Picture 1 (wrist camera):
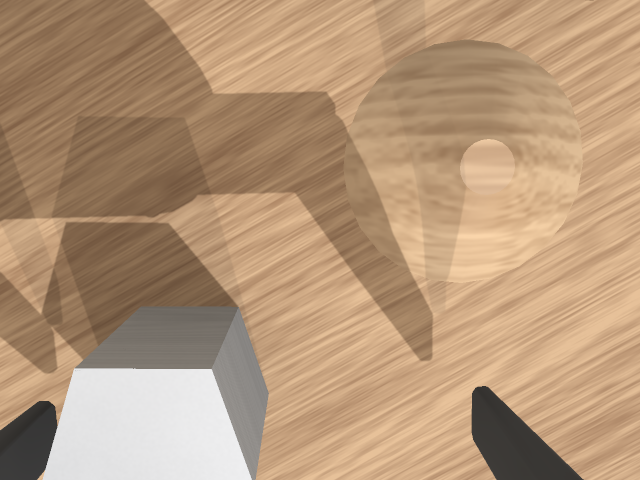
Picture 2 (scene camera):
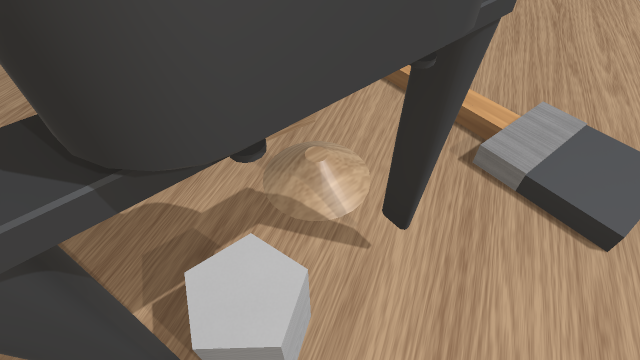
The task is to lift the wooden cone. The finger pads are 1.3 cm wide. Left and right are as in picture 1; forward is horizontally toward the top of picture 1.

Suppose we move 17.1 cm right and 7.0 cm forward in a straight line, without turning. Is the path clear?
No
